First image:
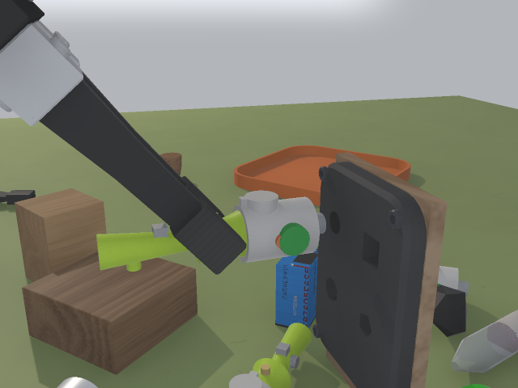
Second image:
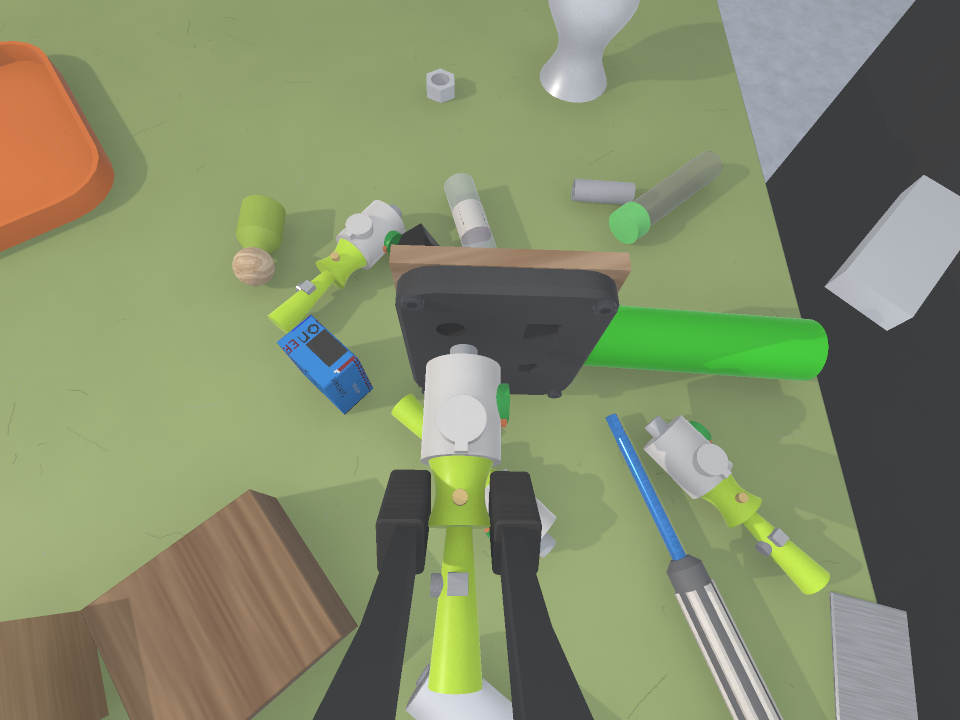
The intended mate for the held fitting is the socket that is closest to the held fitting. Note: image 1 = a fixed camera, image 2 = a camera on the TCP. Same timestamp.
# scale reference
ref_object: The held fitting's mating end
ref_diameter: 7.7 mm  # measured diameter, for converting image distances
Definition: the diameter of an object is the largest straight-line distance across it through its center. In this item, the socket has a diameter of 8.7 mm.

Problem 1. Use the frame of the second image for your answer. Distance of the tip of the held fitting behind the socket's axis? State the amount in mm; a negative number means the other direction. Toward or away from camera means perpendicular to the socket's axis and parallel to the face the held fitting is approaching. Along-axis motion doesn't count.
-2.4
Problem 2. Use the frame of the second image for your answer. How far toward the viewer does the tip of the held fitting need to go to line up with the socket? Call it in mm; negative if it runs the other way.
-2.4
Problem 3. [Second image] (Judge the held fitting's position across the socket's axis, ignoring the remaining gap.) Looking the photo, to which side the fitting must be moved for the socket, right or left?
Left
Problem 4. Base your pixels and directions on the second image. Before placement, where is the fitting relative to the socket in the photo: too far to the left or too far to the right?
It's too far to the right.
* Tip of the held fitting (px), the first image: x=321, y=222
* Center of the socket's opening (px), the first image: x=334, y=222
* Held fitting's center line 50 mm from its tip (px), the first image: x=186, y=240
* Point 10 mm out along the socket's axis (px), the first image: x=310, y=226
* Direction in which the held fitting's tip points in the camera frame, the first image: [0.95, -0.10, 0.31]
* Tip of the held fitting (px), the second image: x=463, y=349
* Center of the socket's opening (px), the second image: x=451, y=329
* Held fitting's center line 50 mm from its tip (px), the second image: x=458, y=541
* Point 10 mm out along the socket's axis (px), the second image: x=450, y=361
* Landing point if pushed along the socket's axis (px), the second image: x=464, y=326
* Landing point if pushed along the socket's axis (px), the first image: x=339, y=220
